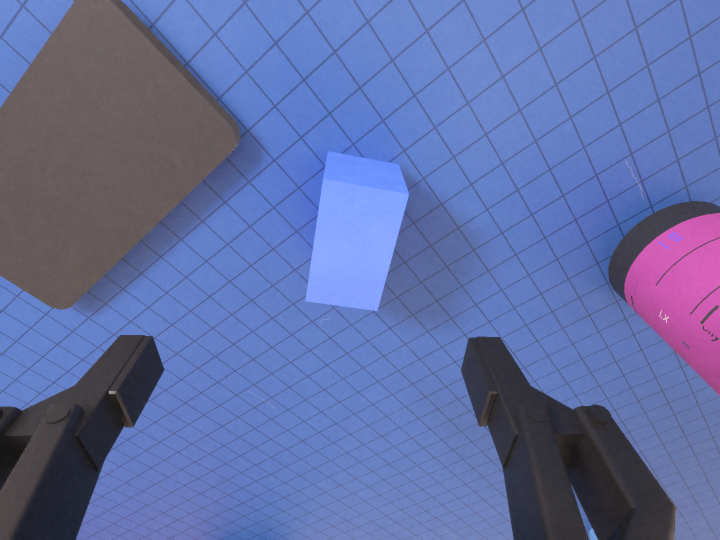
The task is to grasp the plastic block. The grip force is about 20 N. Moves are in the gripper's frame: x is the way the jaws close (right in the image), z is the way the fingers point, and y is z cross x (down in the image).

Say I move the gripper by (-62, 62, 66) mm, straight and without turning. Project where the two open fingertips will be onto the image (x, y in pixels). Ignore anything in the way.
(122, 348) and (298, 349)

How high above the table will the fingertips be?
26 mm

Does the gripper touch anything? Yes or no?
No
